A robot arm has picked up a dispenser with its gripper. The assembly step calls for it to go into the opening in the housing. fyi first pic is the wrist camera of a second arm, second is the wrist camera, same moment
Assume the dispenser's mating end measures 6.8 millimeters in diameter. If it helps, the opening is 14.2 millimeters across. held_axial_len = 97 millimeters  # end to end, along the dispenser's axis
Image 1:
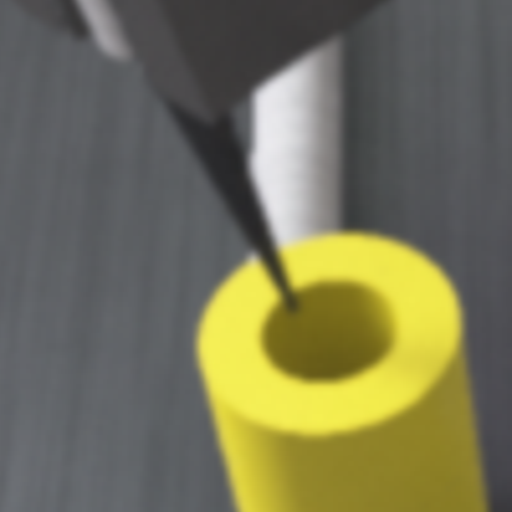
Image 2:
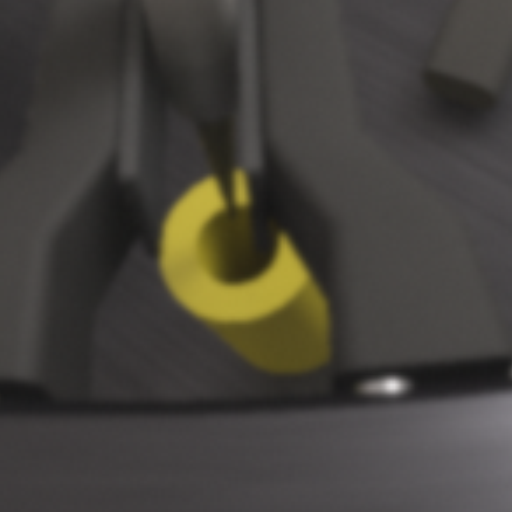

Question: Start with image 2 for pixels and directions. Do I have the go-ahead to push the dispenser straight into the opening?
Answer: Not yet. Swing the dispenser's tail end 10° to the left and 6° toward the bottom of the picture, pivoting on its tip. Shift the dispenser 3.1 mm toward the bottom of the picture. Then push it straight in.
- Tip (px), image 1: [293, 308]
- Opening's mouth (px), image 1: [329, 330]
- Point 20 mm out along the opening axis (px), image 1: [301, 191]
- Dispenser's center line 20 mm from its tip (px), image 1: [224, 160]
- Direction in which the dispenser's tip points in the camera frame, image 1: [0.28, 0.69, 0.67]
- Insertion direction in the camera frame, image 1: [0.09, 0.66, 0.74]
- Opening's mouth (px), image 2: [237, 244]
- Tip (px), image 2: [232, 215]
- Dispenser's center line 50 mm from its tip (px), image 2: [196, 28]
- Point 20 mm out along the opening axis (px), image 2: [202, 200]
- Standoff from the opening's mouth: 5.3 mm
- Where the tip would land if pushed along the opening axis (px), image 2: [240, 226]
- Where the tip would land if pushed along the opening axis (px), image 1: [301, 344]
